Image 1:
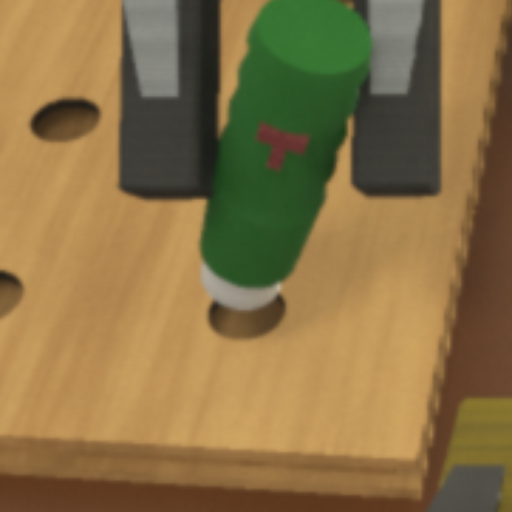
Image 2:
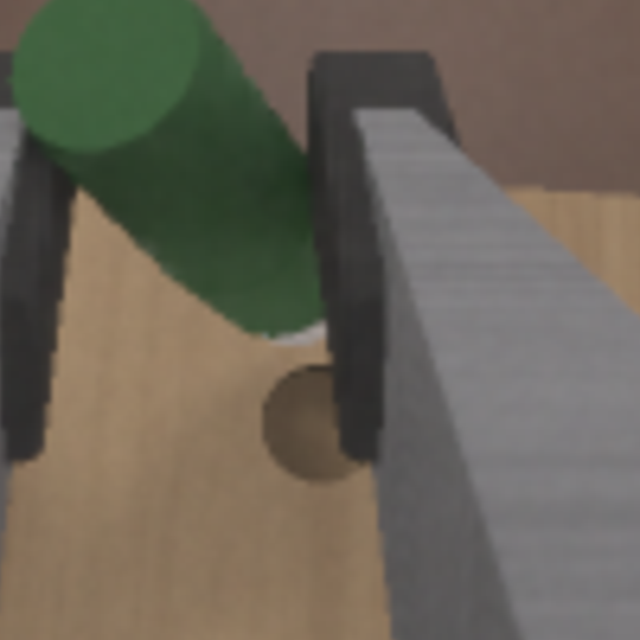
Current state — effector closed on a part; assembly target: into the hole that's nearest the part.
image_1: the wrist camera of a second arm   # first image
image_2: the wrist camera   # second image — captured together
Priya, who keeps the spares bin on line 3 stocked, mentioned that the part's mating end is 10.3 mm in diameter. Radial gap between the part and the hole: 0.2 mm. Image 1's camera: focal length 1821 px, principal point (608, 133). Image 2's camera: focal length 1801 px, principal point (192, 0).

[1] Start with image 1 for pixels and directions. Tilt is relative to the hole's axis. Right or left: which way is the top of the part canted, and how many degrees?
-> Right, 17.2 degrees
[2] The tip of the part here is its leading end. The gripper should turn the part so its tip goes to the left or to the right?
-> So the tip goes to the right.
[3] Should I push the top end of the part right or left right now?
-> Left
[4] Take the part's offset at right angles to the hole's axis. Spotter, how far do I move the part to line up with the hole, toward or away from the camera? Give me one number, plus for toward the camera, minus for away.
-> -8.2 mm
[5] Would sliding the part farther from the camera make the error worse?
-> No
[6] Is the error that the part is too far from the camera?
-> No
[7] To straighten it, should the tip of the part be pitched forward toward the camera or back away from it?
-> The tip should be pitched forward toward the camera.
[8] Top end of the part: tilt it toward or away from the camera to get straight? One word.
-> away
